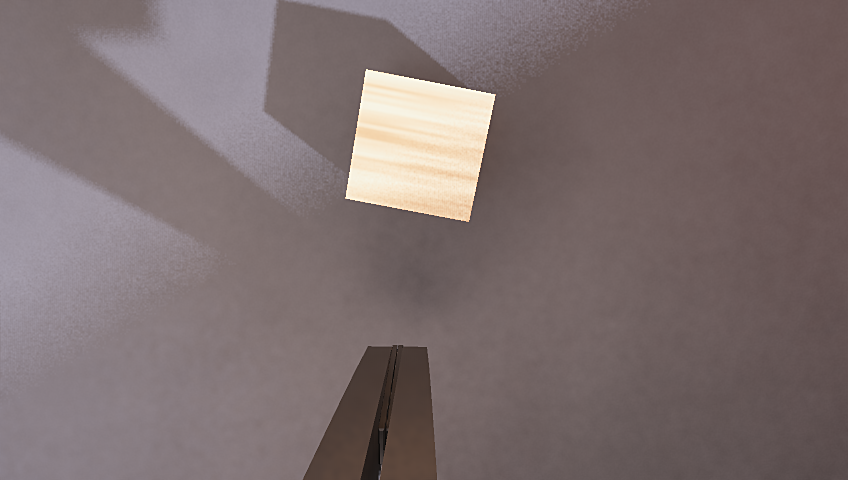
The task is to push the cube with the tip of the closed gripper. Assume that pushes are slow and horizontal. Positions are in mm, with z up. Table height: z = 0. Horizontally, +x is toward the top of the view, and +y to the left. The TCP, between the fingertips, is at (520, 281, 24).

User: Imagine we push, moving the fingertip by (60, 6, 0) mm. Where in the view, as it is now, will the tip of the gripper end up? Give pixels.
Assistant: (375, 153)

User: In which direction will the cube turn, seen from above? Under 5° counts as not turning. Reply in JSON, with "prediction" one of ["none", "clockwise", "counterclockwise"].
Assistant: {"prediction": "clockwise"}
